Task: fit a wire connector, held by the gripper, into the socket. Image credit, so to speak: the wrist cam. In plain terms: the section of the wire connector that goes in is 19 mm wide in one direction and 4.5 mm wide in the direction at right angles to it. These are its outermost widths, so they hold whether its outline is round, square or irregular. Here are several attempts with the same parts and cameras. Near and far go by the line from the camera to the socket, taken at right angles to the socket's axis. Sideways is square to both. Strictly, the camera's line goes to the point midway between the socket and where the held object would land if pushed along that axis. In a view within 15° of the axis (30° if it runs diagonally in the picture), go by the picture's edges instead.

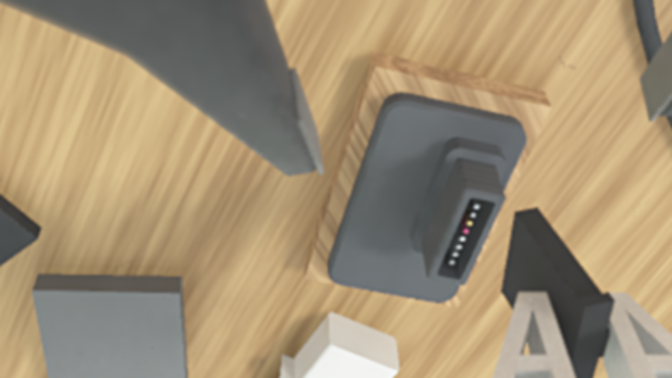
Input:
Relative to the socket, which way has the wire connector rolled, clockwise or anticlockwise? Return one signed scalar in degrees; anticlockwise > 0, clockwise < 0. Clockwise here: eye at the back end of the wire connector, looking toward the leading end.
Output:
15.0
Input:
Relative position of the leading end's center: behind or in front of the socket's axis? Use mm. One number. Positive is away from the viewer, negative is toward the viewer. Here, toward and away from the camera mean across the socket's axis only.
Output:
-6
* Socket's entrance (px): (465, 240)
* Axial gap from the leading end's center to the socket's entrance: 14 mm

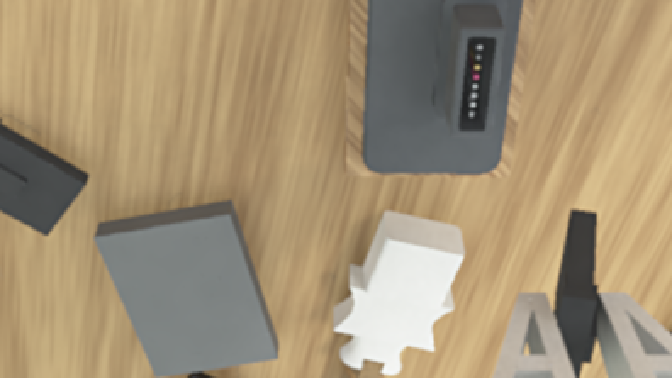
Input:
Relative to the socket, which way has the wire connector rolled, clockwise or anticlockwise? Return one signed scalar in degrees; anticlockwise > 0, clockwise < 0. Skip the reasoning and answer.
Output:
0.6
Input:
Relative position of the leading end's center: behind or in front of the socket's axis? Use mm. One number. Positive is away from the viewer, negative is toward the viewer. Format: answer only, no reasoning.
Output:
24
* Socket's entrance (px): (476, 85)
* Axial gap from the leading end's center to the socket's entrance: 26 mm
